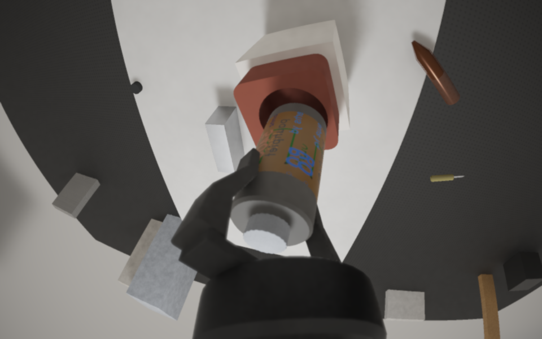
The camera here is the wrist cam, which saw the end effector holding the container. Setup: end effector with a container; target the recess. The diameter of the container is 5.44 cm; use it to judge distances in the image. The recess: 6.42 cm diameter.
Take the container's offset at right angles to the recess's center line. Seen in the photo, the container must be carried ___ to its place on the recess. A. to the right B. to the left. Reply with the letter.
B
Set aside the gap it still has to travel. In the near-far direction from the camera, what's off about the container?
It's too far from the camera.
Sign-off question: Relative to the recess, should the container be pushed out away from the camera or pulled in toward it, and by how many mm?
In toward the camera, 6.0 mm
